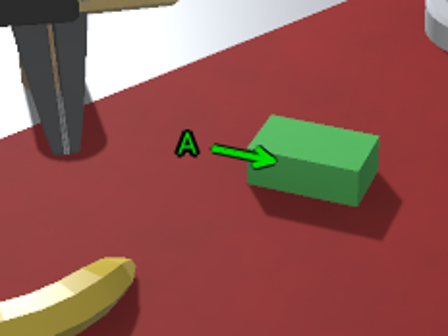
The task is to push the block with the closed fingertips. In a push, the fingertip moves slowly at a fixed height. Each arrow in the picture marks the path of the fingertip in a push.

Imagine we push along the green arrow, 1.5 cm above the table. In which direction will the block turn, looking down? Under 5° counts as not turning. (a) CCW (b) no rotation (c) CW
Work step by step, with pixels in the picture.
The push goes from [214, 148] to [271, 160].
In the picture, it goes mostly right.
The center of mass is at [313, 159]. Projected to the push's height, it's at [313, 154].
The push's line passes below the center of mass.
Pushing right, below the center of mass, turns it counterclockwise.
Answer: a
